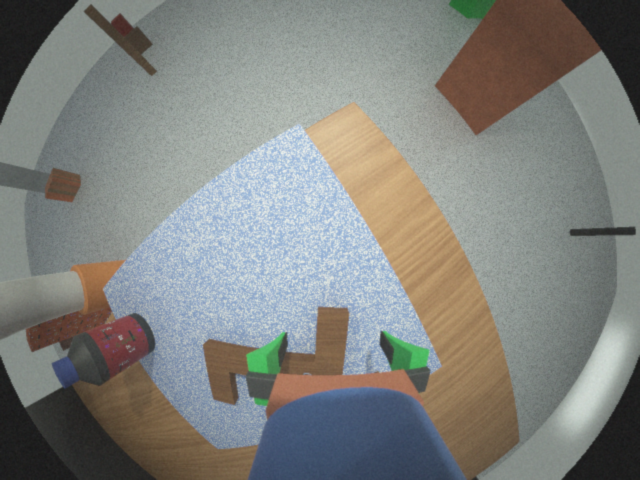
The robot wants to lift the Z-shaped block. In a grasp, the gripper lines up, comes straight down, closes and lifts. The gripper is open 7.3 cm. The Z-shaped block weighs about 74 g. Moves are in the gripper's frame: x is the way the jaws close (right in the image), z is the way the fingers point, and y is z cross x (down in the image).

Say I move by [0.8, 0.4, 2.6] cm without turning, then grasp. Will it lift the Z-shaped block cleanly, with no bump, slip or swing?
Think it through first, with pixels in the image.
Open fingertips: [301, 330] and [380, 329]
Their height above the table: 2.1 cm
Way in: clear.
Between the pads: nothing. They close 0.4 cm short of it.
Answer: No
